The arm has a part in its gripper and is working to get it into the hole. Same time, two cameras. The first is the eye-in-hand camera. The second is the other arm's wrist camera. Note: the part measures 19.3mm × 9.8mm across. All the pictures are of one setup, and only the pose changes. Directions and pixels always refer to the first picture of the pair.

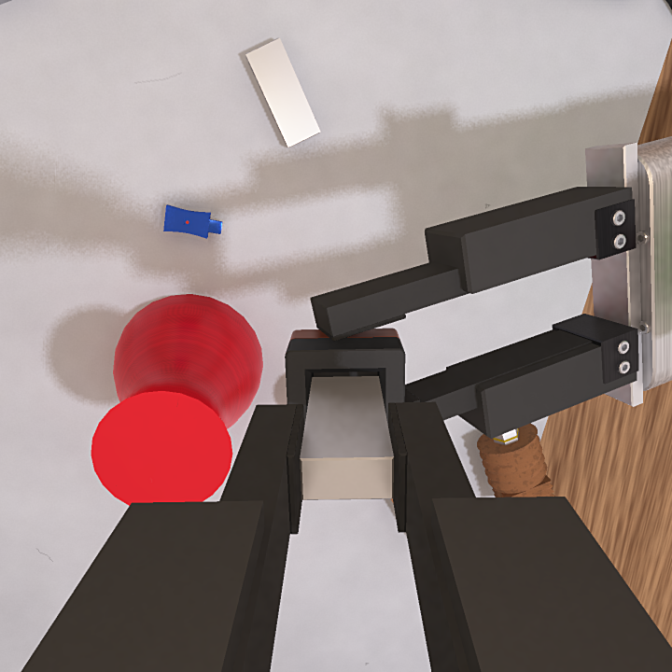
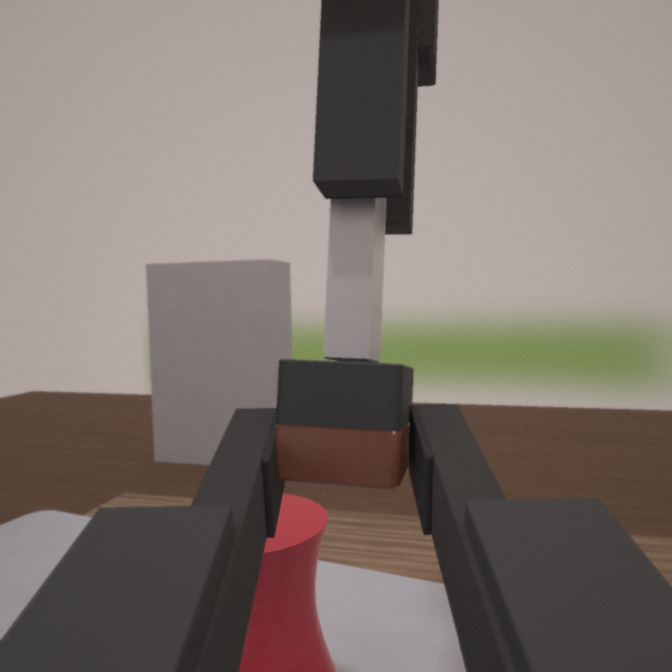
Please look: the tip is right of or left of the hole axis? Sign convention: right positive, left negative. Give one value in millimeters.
0.0

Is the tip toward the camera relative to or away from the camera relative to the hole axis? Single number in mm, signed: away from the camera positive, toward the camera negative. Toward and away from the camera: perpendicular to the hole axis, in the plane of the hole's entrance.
0.0

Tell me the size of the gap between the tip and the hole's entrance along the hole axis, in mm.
0.6

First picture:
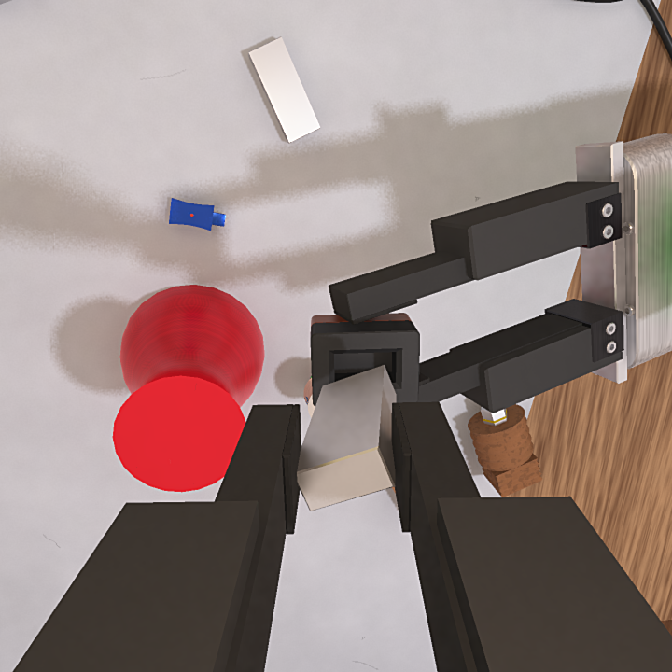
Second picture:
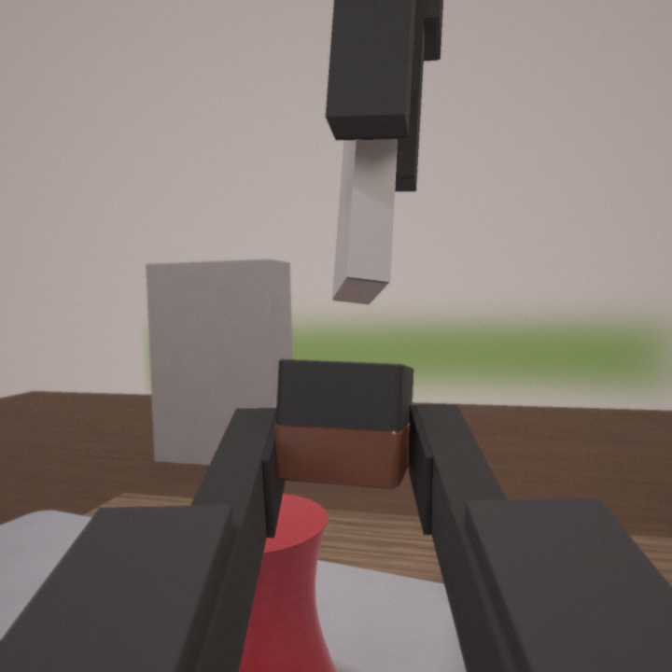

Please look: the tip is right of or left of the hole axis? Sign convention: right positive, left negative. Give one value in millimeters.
-3.2

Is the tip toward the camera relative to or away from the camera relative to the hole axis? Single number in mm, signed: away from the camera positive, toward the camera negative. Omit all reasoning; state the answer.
-0.7

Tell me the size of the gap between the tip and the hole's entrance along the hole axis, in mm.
16.8

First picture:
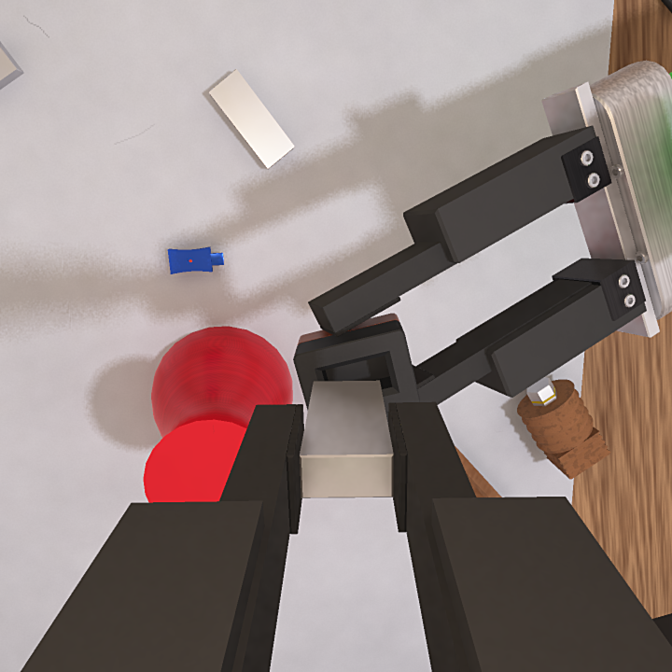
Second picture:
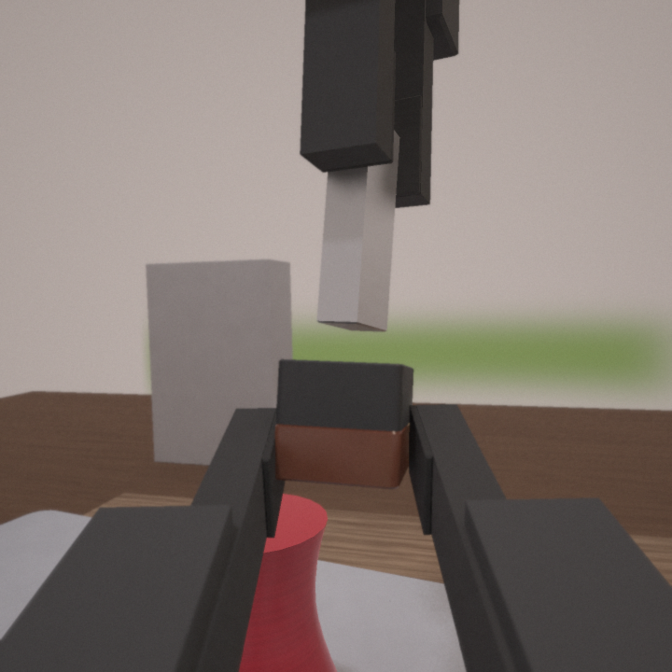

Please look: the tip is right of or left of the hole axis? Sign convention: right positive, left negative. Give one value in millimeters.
-3.3

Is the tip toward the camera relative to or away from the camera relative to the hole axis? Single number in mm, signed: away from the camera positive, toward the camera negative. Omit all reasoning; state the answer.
1.7

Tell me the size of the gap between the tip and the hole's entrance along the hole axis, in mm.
8.6
